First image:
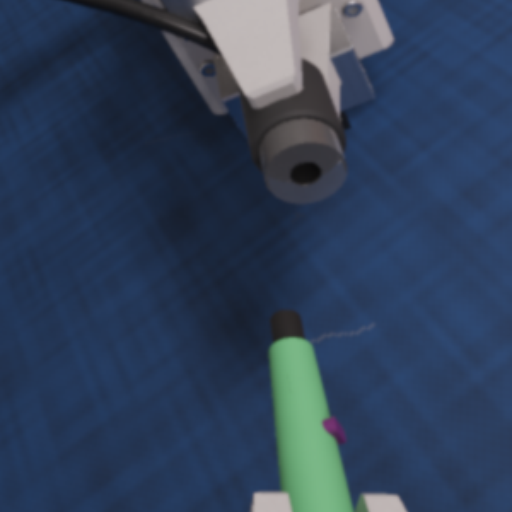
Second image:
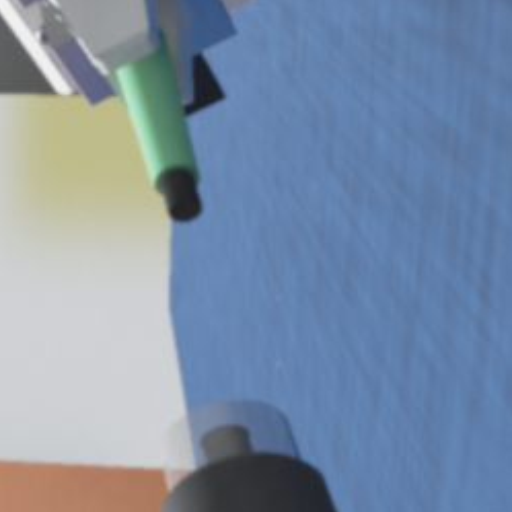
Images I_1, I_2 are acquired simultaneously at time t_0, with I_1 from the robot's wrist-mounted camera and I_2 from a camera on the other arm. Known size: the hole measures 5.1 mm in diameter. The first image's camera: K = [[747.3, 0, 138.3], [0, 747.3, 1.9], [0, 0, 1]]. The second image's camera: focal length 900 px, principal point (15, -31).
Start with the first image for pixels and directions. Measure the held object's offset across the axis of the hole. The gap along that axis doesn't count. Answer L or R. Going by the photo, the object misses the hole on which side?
L

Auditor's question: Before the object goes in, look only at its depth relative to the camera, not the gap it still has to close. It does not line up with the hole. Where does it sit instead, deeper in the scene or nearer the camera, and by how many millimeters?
Deeper in the scene, 3 mm

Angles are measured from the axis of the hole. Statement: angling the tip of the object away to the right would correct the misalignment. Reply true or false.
false

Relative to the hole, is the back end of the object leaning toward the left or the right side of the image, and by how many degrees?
Toward the left side, 2 degrees

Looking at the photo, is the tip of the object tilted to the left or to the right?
To the right.

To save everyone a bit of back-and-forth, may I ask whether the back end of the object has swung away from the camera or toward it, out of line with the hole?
Away
